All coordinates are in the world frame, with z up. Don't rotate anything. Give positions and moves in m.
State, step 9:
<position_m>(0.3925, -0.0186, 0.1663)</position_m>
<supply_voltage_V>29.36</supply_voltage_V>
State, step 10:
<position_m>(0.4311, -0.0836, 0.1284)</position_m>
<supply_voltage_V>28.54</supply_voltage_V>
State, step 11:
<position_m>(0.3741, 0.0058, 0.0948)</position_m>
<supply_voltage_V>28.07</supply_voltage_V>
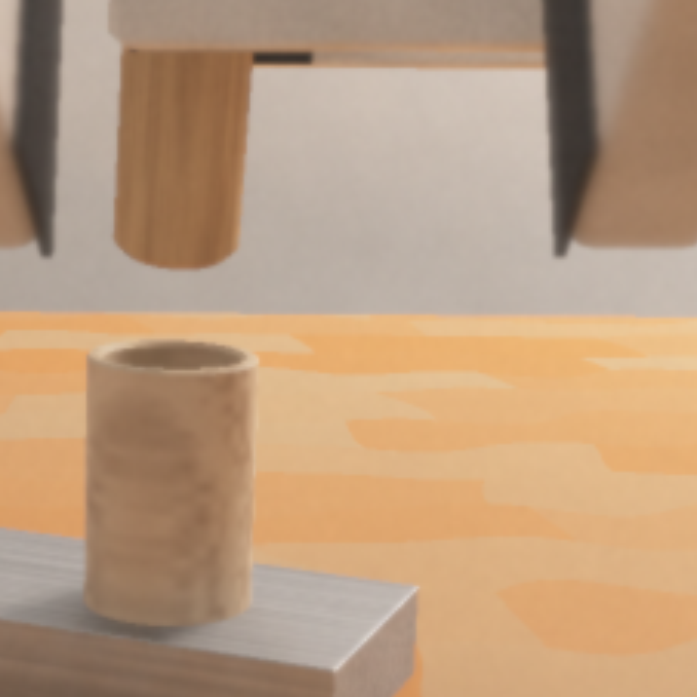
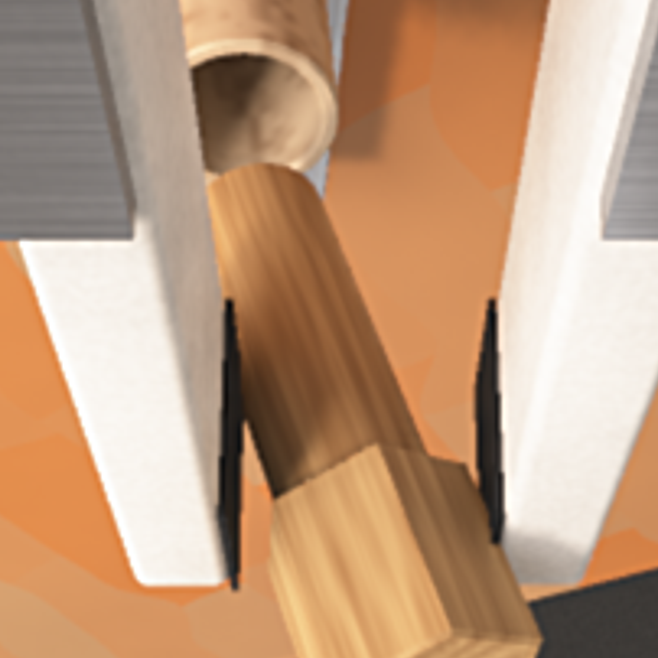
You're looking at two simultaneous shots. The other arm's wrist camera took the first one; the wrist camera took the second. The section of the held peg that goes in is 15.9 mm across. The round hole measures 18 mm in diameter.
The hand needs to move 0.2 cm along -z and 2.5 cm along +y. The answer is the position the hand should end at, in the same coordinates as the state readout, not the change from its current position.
(0.3741, 0.0308, 0.0928)

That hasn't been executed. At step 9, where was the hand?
(0.3925, -0.0186, 0.1663)

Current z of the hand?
0.0948 m

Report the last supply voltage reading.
28.07 V

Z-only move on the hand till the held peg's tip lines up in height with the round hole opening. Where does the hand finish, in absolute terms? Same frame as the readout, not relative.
(0.3741, 0.0058, 0.0814)
